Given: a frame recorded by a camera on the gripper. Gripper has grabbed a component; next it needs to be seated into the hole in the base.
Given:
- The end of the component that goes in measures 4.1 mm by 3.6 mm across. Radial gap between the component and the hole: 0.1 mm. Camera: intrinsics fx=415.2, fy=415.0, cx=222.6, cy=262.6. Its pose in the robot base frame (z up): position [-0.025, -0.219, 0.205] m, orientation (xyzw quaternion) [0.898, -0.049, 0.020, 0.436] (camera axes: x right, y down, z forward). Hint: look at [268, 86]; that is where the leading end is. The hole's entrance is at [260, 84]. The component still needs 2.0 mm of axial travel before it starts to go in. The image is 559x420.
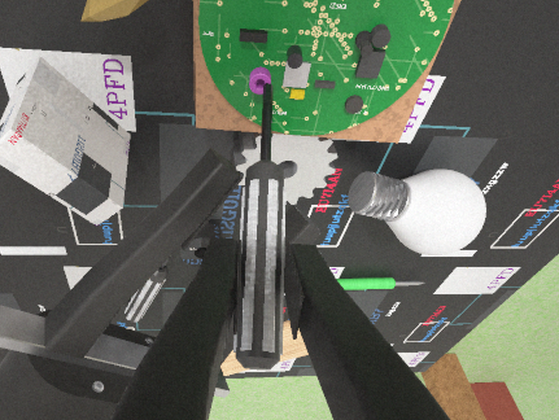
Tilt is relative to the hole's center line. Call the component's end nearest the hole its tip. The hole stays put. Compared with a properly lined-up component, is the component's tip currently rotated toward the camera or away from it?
The tip is rotated 20° toward the camera.

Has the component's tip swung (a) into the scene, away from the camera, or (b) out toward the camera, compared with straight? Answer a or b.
b

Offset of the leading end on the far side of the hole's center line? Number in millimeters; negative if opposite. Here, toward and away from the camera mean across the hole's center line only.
-0.3

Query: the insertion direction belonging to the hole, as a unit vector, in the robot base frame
[0.14, -0.02, -0.99]

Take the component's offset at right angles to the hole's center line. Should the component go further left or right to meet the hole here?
left

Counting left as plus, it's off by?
-3.4 mm

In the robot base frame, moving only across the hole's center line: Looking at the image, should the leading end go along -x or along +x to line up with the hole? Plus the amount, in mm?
3.4 mm -x

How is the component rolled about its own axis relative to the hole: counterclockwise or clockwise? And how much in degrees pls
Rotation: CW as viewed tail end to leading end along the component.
Hard to tell from this view: probably between 14 deg clockwise and 18 deg counterclockwise. I'd look again from closer, or from another side.

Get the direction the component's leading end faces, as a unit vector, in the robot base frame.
[0.16, 0.33, -0.93]

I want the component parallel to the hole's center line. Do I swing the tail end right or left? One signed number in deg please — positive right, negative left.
+2

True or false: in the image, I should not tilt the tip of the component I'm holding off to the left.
False
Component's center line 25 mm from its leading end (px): [266, 137]
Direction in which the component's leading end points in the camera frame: [0.07, -0.95, 0.32]
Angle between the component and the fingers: 46 deg
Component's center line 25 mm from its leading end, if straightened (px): [268, 120]
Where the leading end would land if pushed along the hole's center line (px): [268, 83]
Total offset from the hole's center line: 3.4 mm
